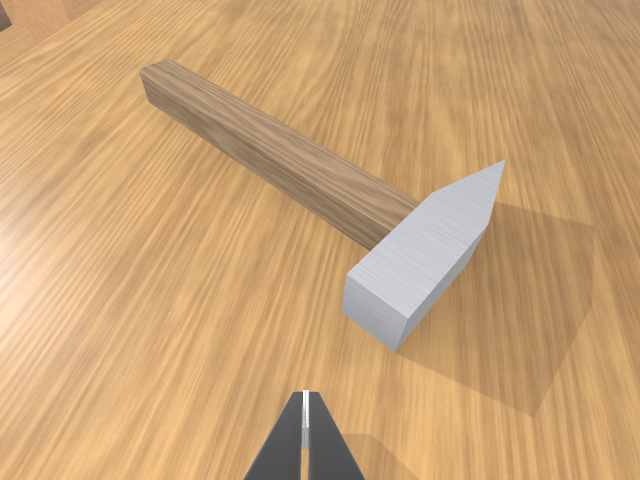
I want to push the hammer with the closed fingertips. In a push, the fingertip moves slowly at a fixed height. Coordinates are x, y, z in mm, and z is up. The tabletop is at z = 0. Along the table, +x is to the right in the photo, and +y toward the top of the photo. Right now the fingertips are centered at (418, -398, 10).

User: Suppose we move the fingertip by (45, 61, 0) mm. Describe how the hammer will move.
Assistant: It slides, and turns counterclockwise by about 10° (seen from above).
